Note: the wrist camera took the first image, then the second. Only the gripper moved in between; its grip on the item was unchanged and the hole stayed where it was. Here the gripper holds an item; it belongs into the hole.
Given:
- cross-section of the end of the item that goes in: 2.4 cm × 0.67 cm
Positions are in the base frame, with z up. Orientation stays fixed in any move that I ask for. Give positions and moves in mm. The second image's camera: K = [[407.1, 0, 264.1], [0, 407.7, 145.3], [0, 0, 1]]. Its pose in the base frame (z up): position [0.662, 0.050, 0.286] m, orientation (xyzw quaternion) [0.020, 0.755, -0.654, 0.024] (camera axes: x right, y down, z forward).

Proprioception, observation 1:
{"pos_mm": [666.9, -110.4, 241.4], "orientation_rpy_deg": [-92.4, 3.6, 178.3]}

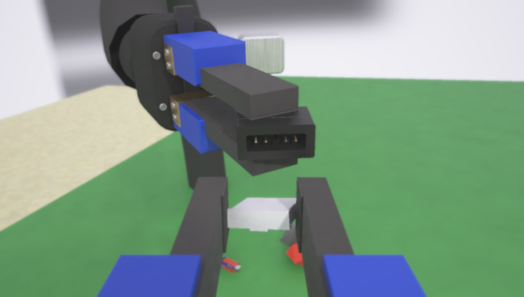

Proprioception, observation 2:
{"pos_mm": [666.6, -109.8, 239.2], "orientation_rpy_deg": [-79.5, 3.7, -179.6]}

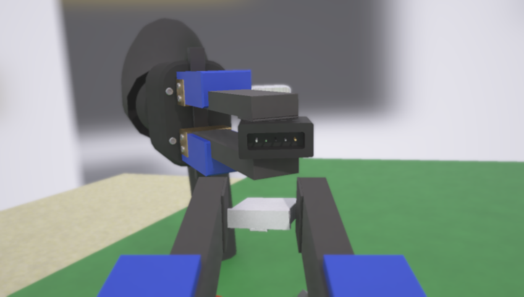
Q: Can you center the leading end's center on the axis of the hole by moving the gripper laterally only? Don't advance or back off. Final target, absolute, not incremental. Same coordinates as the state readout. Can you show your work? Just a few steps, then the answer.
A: Now at [666.6, -109.8, 239.2]
Move by [-2.9, 1.2, 27.2]
x: 666.6 - 2.9 = 663.7
y: -109.8 + 1.2 = -108.6
z: 239.2 + 27.2 = 266.4
Answer: [663.7, -108.6, 266.4]
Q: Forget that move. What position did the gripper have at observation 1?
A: [666.9, -110.4, 241.4]
